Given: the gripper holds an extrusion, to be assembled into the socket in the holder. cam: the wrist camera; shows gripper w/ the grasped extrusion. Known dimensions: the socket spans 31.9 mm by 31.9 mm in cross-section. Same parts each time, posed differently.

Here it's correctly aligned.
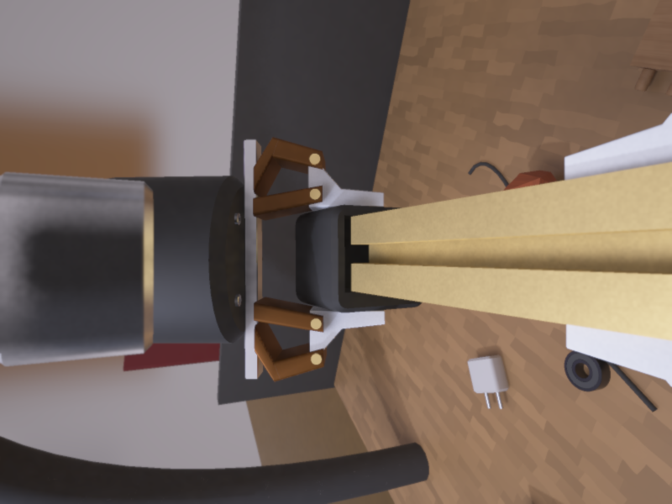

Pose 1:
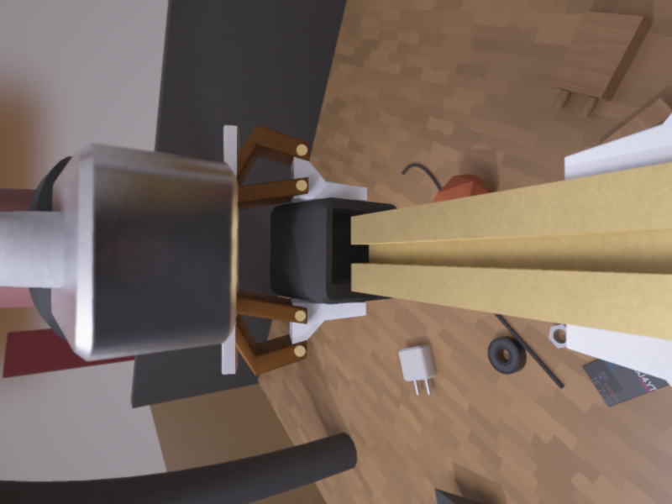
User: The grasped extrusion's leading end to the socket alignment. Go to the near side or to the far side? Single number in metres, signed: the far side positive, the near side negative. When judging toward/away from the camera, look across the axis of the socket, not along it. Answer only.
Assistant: -0.0017
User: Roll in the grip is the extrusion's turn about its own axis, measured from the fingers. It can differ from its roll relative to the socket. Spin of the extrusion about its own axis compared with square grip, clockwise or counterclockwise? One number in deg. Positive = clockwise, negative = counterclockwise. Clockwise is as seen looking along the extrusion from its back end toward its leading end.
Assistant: 0.0
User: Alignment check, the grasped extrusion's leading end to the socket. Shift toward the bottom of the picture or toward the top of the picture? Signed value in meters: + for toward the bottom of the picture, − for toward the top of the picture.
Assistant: -0.0029
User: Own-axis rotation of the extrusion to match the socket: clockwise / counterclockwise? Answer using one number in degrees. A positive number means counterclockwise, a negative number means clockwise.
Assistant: -0.5
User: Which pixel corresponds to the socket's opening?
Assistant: (360, 246)
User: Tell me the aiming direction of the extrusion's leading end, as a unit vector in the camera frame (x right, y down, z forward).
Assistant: [-0.45, 0.01, 0.89]

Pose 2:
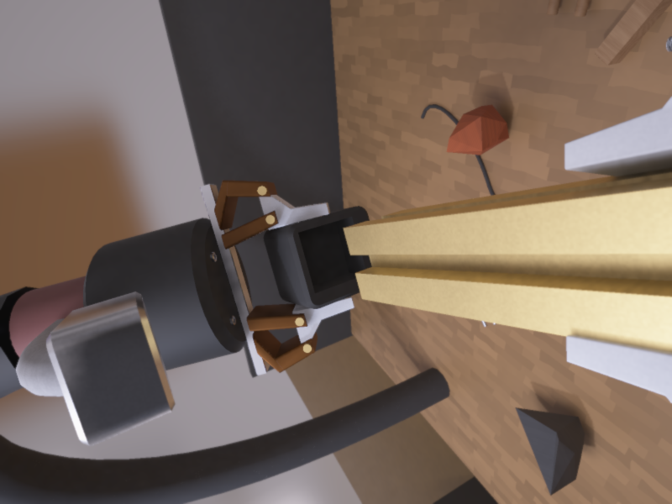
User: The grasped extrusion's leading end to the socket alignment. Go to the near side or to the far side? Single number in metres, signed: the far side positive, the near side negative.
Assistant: -0.0002
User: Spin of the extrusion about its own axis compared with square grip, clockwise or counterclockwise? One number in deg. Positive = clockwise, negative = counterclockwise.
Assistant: -16.3
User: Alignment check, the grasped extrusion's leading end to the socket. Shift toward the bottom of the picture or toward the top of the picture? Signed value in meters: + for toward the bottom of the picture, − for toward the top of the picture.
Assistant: 0.0002
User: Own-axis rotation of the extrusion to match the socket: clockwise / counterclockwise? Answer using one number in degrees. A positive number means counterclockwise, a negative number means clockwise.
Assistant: 0.0
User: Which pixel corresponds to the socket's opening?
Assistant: (333, 254)
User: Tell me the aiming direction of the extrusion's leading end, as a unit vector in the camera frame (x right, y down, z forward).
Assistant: [-0.45, 0.01, 0.89]

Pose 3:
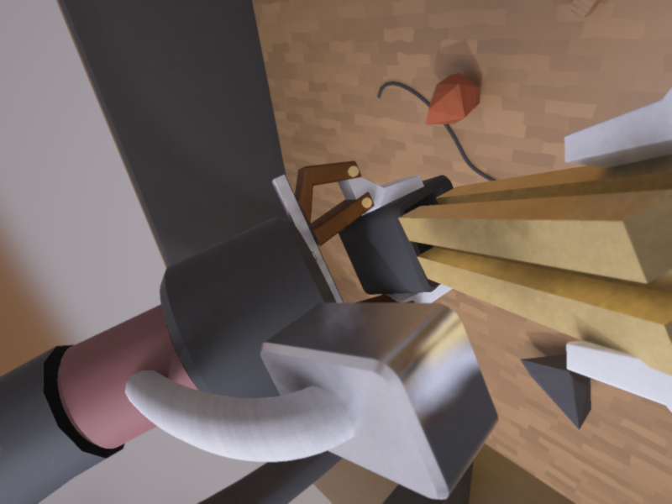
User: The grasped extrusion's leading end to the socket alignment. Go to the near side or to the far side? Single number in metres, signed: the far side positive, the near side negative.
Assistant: 0.0090
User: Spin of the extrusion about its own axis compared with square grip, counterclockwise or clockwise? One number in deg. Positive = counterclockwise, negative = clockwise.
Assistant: 27.7
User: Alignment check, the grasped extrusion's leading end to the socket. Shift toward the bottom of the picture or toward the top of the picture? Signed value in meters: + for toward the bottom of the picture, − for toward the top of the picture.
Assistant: -0.0021
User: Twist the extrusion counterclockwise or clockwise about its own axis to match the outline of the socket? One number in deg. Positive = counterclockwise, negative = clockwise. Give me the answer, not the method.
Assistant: -1.9
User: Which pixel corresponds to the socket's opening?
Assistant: (435, 229)
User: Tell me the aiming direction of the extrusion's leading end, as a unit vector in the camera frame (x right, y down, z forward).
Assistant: [-0.15, -0.08, 0.98]

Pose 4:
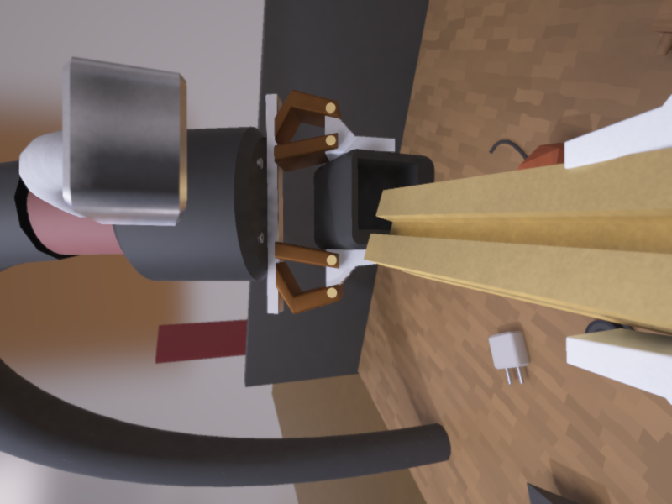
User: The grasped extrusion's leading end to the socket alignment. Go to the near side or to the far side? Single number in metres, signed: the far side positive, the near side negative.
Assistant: 0.0042
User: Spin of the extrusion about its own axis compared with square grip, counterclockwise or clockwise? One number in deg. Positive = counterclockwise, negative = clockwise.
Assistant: -16.0
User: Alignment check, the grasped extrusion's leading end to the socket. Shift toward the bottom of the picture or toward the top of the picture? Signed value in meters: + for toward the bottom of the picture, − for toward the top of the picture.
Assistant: -0.0184
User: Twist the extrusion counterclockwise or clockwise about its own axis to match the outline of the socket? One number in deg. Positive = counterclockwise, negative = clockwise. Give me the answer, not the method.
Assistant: 15.9
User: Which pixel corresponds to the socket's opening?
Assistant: (388, 195)
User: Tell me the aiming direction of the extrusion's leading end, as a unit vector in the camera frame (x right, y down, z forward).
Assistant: [-0.35, -0.07, 0.93]

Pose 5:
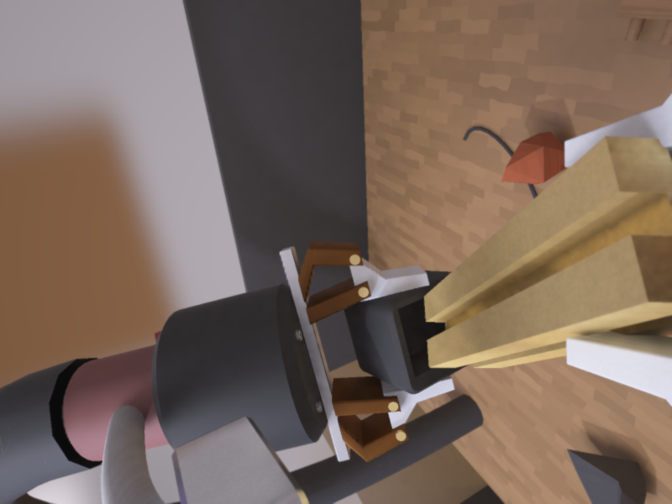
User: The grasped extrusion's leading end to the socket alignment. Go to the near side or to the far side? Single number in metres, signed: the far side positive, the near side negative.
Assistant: -0.0035
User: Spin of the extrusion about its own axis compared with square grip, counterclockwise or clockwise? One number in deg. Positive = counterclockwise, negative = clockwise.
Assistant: -2.3
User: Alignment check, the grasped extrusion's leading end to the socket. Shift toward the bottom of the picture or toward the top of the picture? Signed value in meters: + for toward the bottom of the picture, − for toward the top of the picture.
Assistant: 0.0022
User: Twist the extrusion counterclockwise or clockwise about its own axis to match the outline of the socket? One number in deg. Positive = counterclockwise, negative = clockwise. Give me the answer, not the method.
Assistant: 22.4
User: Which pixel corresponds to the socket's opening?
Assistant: (434, 330)
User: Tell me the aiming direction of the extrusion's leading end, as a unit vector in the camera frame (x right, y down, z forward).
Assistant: [-0.08, 0.34, 0.94]
